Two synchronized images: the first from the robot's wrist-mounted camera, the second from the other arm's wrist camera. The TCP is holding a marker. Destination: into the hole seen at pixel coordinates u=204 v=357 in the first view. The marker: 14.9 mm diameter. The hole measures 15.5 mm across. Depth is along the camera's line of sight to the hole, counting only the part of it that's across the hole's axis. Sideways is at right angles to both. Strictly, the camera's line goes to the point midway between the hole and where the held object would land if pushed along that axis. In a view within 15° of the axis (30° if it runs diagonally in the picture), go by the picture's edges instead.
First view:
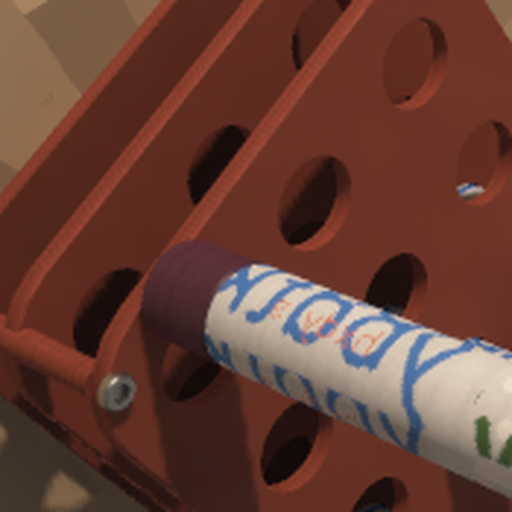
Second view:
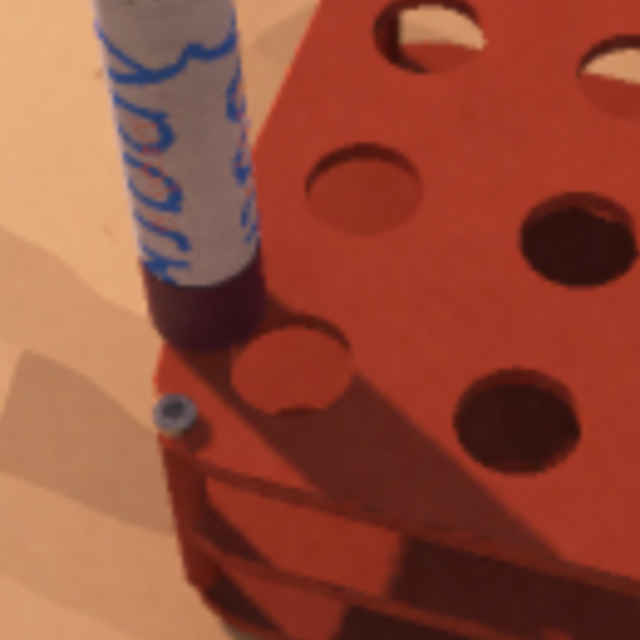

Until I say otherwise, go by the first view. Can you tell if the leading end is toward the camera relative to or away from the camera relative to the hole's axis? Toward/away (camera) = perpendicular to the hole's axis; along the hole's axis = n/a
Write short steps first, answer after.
The first view: leading end at [180, 287], hole at [204, 357]
The second view: leading end at [208, 308], hole at [291, 363]
Let g be the gap along the axis, d the offset away from the first view's camera, and s the offset downward in the first view
s ≈ -7.6 mm
In the first view it looks -7.8 mm out along the axis: 0.72 g + 0.7 d + 0.01 s = -7.8
In the second view it looks -9.7 mm across the axis (right is positive): 0.99 d - 0.17 s = -9.7
Solving: g = 0.1 mm, d = -11.1 mm
Final answer: toward
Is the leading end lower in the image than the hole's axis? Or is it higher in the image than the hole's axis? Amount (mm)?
higher, 7.6 mm
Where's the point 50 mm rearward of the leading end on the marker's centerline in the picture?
[435, 396]
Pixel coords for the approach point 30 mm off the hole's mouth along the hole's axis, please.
[347, 423]
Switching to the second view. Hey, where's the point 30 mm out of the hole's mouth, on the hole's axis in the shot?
[277, 210]
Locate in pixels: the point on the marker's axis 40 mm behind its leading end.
[176, 92]
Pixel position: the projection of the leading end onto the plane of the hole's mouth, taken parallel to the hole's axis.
[208, 309]
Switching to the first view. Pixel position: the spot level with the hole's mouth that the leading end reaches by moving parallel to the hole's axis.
[179, 287]
